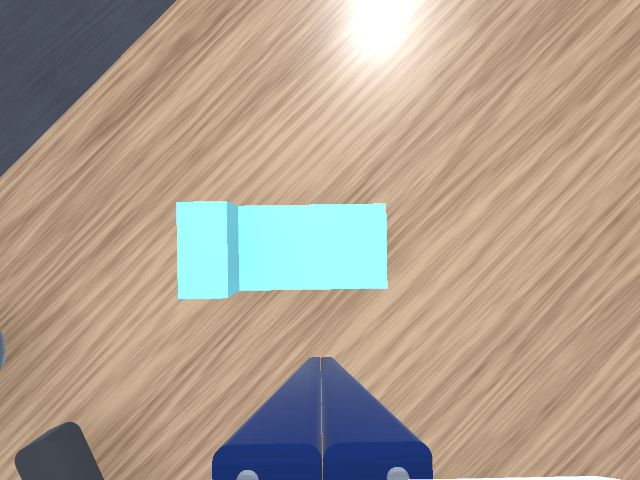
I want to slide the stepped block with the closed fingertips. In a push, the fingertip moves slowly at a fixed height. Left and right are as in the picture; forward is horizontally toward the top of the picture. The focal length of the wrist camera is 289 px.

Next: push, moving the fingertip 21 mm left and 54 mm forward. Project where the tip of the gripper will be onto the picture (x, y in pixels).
[282, 262]

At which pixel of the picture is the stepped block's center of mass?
[276, 247]

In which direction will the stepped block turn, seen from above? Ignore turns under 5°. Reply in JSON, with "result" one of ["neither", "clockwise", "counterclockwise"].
{"result": "neither"}

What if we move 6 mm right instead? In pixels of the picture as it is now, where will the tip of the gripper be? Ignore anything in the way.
[332, 361]
